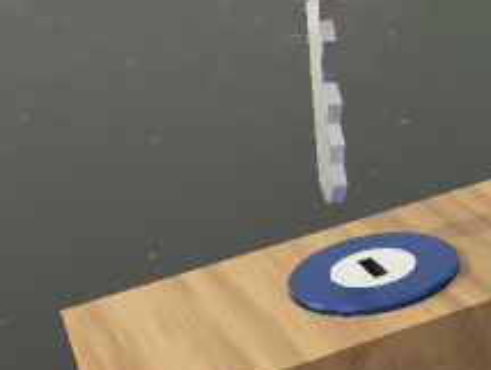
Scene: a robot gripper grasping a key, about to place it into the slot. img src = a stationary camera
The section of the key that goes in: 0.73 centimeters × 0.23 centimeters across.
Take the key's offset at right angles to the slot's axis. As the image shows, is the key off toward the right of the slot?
No
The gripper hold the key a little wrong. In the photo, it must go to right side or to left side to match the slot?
Right side
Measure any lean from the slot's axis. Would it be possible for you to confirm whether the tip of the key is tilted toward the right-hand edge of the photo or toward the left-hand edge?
It is tilted toward the left-hand edge.
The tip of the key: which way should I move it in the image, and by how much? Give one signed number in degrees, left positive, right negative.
-7°
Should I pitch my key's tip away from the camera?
Yes.
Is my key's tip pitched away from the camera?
No.
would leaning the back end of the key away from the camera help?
no
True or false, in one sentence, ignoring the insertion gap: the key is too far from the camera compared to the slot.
True, it is too far from the camera.
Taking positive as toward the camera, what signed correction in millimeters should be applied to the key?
+12 mm
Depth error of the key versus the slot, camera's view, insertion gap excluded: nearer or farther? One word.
farther
